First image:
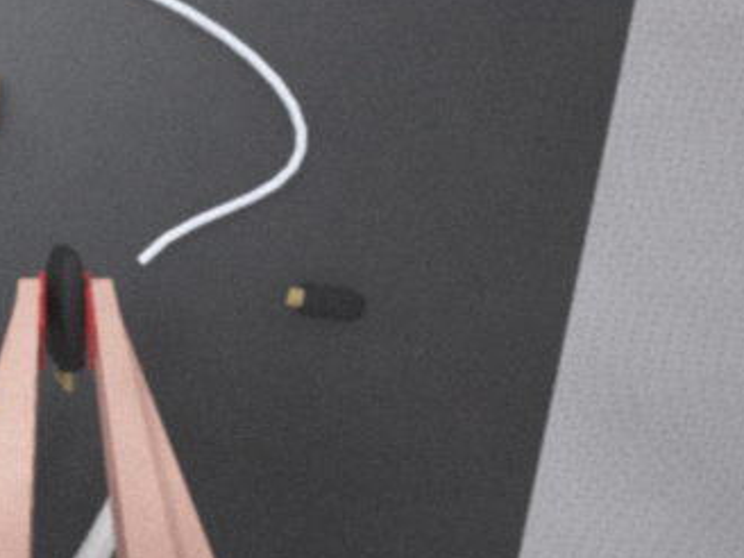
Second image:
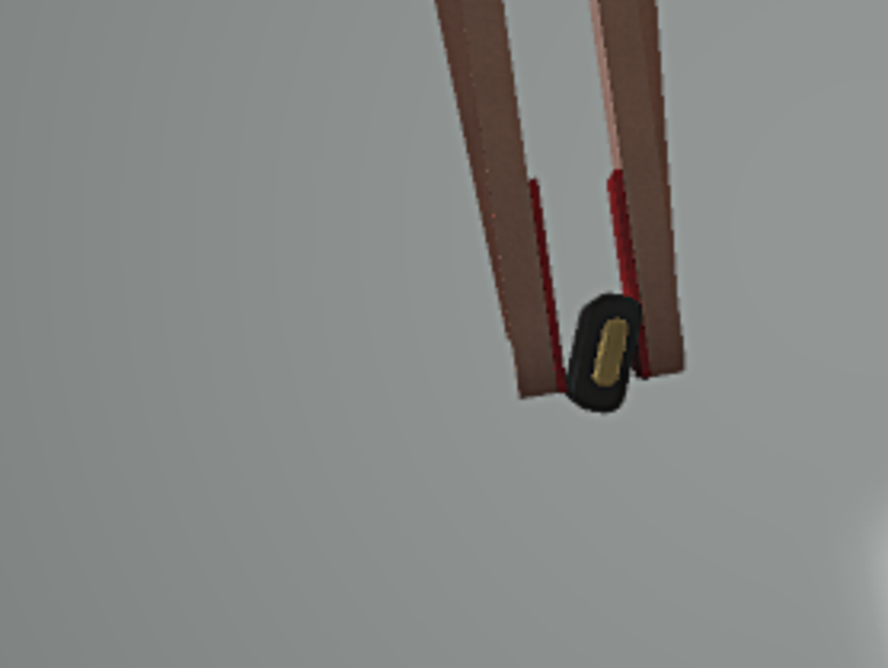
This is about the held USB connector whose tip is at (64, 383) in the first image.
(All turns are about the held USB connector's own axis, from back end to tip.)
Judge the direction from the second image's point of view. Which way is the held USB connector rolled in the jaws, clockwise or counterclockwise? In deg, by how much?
clockwise, 20 deg
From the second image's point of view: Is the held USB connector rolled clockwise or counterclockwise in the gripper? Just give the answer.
clockwise
